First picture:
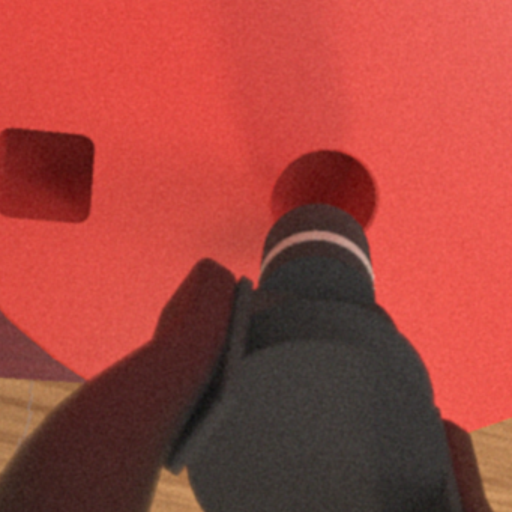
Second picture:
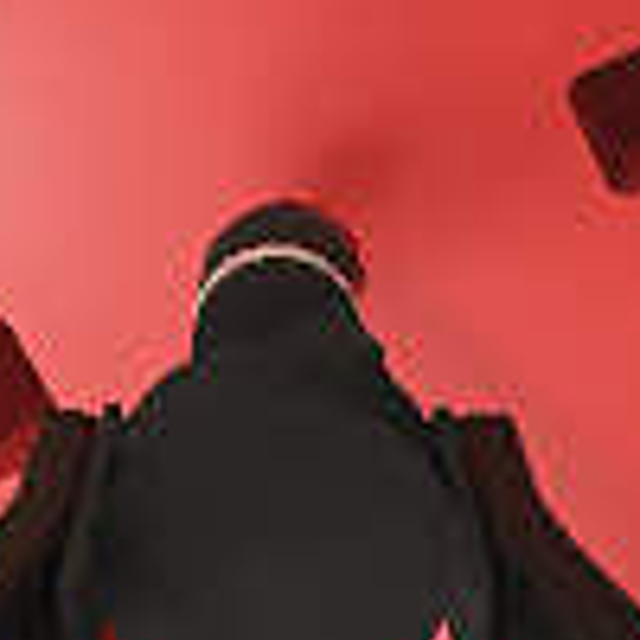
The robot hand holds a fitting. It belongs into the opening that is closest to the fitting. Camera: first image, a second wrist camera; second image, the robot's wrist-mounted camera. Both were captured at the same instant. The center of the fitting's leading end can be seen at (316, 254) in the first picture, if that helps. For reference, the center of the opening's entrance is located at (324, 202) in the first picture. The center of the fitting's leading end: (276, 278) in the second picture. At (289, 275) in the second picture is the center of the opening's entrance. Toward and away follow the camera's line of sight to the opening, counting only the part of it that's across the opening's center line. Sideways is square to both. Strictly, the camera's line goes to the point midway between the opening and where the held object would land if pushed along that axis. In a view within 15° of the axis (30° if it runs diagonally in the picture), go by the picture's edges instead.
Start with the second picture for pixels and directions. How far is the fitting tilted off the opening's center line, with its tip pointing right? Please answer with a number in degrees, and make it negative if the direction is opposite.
-8.9

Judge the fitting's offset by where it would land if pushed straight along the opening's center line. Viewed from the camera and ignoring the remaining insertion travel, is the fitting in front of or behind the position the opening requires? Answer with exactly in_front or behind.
in_front

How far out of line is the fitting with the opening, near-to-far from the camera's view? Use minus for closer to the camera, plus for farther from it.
-5 mm

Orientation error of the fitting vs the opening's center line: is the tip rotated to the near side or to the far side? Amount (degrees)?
far side, 5.2°

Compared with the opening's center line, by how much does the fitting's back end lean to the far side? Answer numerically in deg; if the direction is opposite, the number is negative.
-5.2
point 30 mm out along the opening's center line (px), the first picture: (352, 271)
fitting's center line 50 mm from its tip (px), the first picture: (315, 375)
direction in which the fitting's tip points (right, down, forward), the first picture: [0.02, -0.40, 0.92]
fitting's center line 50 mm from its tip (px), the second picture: (276, 446)
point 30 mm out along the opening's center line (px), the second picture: (246, 358)
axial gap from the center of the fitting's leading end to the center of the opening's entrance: 15 mm
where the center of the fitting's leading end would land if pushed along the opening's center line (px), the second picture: (297, 240)
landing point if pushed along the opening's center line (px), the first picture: (304, 219)

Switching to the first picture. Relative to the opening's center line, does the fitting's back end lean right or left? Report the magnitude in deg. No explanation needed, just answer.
left, 6.3°
